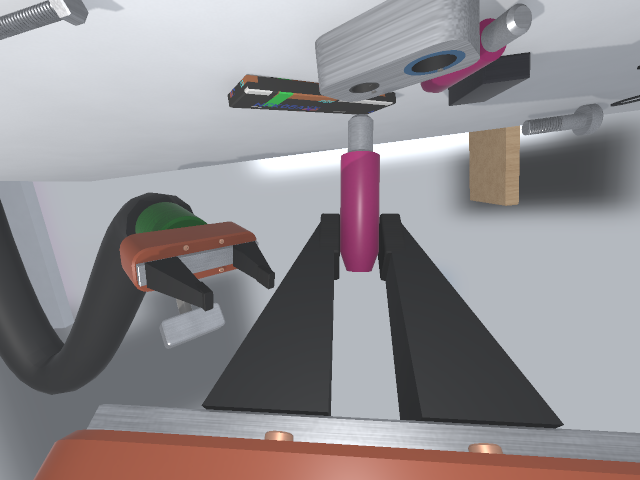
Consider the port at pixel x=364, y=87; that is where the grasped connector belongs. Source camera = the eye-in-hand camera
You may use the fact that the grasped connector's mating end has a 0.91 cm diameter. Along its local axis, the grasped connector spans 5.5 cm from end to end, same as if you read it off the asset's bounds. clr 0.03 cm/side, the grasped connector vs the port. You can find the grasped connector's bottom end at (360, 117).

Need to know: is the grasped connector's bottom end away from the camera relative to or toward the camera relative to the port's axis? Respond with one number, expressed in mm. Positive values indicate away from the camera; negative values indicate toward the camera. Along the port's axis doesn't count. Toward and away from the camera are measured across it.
-9

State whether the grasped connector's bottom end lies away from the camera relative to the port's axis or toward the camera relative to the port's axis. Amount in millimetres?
9 mm toward

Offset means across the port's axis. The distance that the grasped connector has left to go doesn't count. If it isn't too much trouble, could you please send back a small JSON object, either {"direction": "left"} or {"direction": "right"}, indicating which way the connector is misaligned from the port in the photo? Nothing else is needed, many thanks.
{"direction": "left"}

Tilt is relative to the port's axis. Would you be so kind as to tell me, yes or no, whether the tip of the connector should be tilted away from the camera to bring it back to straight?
No
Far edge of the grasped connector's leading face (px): (360, 121)
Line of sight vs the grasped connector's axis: 68 degrees
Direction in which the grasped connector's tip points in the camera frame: [0.01, -1.00, -0.01]
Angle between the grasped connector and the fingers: 45 degrees
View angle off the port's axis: 74 degrees
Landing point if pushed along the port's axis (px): (357, 81)
